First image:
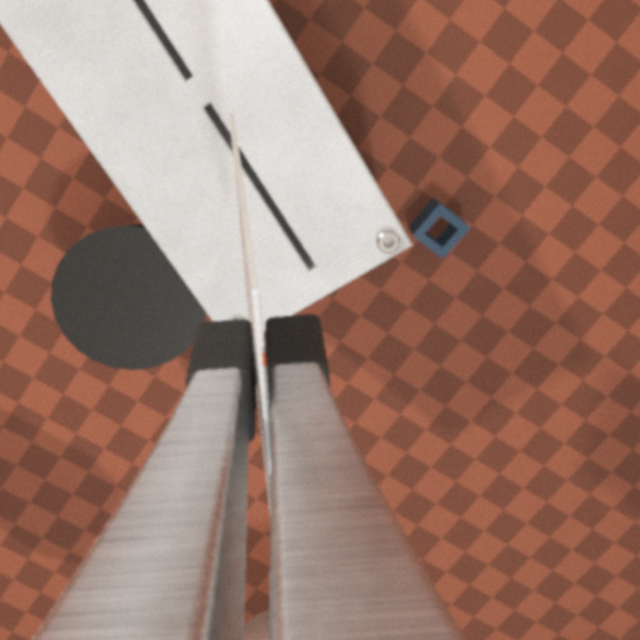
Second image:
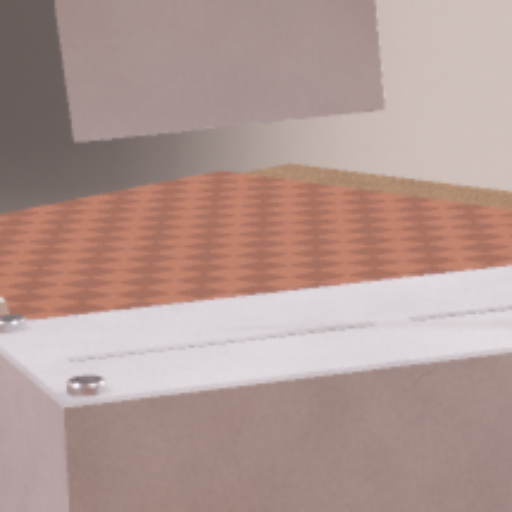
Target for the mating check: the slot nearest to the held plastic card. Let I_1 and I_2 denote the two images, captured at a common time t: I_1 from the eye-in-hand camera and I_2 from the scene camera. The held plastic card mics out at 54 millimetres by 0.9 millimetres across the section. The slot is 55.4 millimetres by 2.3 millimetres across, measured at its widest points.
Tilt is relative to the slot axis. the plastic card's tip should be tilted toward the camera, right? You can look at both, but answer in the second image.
yes

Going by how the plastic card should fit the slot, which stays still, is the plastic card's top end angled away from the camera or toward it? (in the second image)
The top end is angled 2 degrees toward the camera.

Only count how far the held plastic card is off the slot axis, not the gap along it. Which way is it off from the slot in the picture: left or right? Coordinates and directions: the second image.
Right

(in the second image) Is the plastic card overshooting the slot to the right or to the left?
right

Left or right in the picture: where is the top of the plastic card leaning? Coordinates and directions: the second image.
Left

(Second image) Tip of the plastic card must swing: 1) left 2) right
1

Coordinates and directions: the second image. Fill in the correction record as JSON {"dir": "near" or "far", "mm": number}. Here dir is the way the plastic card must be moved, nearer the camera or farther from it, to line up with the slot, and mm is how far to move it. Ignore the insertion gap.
{"dir": "near", "mm": 5.2}

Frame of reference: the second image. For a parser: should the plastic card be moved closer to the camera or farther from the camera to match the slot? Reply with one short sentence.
It should be moved closer to the camera.

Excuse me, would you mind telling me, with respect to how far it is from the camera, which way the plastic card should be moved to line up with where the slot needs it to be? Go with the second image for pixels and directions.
Nearer the camera
